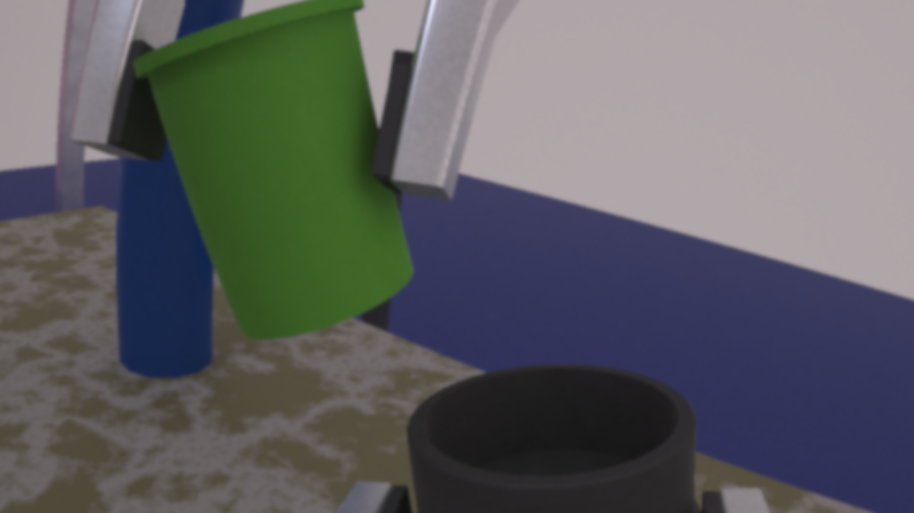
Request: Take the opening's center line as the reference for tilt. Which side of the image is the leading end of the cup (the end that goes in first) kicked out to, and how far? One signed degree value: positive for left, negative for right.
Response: -12°
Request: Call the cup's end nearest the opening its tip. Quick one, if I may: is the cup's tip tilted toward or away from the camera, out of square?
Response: Away
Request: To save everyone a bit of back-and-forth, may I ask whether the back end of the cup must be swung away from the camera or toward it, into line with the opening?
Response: Away
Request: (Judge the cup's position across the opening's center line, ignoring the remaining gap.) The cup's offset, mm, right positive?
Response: -31.1 mm
